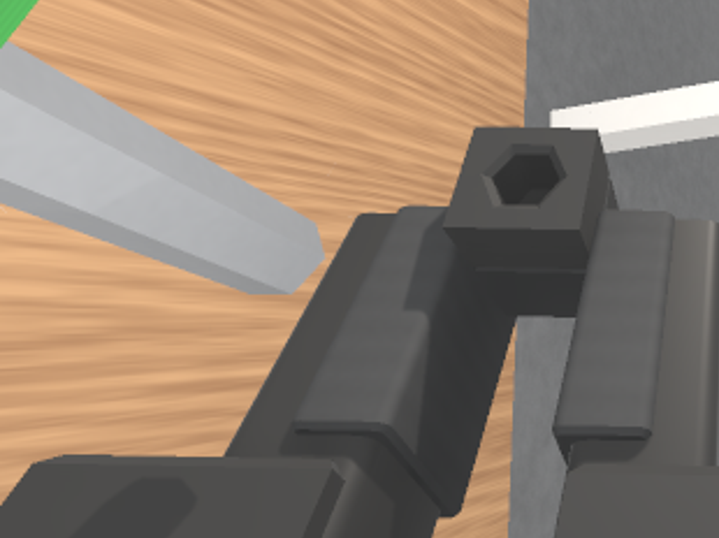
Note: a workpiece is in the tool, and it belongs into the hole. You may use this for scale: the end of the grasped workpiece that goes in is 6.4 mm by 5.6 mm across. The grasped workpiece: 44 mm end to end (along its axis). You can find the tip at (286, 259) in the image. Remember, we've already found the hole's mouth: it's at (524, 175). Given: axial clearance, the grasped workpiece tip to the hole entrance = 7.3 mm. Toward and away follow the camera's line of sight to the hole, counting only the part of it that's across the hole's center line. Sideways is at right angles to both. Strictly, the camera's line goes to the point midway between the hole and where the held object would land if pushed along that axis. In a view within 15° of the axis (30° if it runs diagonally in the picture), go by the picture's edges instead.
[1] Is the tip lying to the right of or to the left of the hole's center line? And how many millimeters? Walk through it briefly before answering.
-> Tip at (286, 259), hole at (524, 175)
Gap along the axis ≈ 7.3 mm
Pushed straight in, it lands at (331, 295)
Its miss has a component of 226.0 px left
Scale that way ≈ 12.09 px/mm
Offset = 226.0 / 12.09 = 18.7 mm
Answer: left, 18.7 mm
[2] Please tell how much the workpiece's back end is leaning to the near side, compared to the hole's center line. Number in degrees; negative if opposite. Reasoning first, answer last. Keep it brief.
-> Tip at (286, 259)
20 mm back along its center line: (51, 148)
If it were straight, that would be at (89, 98)
The difference has a component of 24.6 px to the near side
At about 12.28 px/mm, that's 24.6 / 12.28 = 2.0 mm
Its back end leans asin(2.0 / 20) = 6° that way, so its tip points to the far side
Answer: 6
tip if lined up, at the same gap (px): (504, 132)
